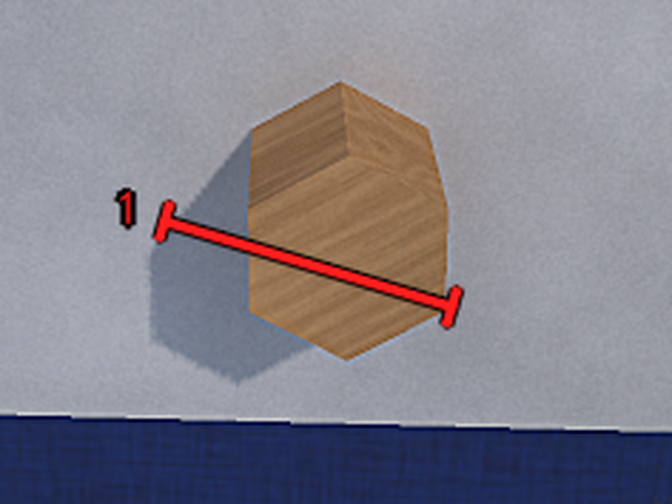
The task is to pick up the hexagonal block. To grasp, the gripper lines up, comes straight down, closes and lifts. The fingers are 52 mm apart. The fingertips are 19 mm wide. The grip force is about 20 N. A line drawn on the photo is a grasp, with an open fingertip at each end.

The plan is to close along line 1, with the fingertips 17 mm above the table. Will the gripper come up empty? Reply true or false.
false
